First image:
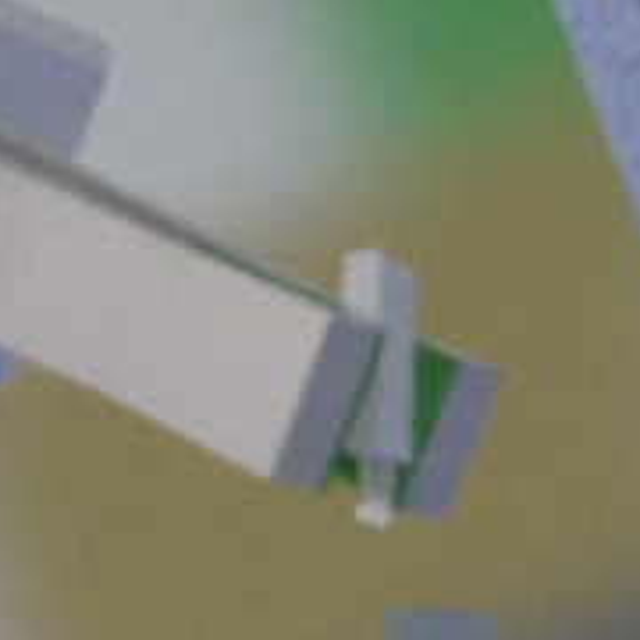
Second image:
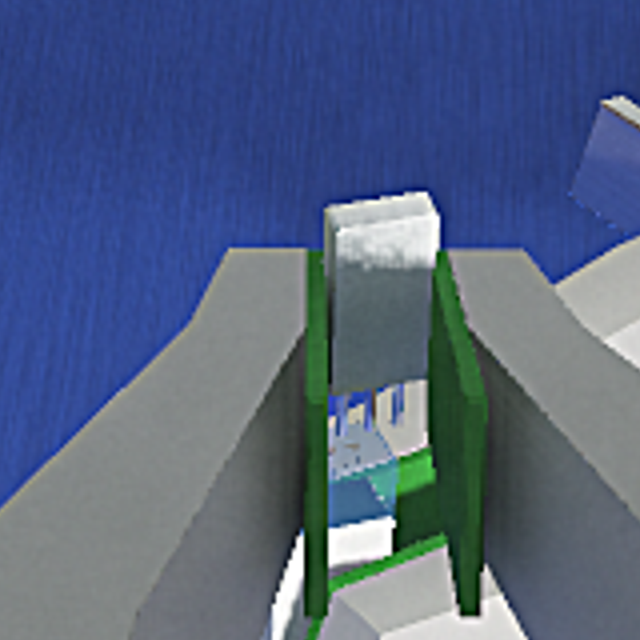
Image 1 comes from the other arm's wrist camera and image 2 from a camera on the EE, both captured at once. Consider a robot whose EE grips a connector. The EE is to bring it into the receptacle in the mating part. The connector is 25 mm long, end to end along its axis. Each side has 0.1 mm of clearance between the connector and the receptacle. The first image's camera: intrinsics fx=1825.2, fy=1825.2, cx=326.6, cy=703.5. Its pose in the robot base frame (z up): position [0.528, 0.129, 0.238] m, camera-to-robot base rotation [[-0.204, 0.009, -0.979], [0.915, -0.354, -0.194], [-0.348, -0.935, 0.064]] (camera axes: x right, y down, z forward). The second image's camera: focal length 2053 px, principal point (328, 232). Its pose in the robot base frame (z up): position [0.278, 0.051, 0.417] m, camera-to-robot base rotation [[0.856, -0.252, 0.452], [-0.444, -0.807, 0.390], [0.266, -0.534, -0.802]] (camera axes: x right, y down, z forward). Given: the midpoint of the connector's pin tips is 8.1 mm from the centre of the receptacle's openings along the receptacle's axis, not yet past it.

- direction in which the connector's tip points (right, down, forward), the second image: [-0.03, 0.77, 0.63]
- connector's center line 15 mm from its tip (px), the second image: (376, 300)
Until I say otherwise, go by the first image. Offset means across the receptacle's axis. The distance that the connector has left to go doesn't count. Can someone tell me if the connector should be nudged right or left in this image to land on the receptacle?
It should be nudged right.
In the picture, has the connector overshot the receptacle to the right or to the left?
It has overshot to the left.
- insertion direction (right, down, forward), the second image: [-0.05, 0.83, 0.56]
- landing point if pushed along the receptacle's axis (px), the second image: (363, 497)
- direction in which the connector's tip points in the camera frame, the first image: [-0.02, 1.00, -0.05]
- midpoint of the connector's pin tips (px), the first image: (375, 522)
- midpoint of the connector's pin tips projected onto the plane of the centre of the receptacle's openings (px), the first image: (368, 607)
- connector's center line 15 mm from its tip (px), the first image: (378, 365)
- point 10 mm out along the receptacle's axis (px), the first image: (452, 506)
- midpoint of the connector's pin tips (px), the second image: (369, 427)
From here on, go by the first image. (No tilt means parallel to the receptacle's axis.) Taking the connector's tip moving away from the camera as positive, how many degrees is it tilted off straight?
-4°
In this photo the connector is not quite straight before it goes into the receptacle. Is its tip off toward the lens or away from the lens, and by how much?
Toward the lens, 4°
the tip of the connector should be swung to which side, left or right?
left
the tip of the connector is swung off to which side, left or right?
right
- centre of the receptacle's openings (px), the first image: (443, 613)
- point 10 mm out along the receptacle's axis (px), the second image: (333, 364)
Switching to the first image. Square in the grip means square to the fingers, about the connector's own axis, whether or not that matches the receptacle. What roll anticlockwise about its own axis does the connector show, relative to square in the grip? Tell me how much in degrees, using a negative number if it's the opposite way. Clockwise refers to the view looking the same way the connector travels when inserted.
16
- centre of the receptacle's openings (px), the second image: (327, 449)
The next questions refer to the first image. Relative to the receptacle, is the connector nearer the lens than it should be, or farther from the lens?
Farther
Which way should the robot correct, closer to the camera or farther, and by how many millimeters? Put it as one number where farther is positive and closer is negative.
-2 mm
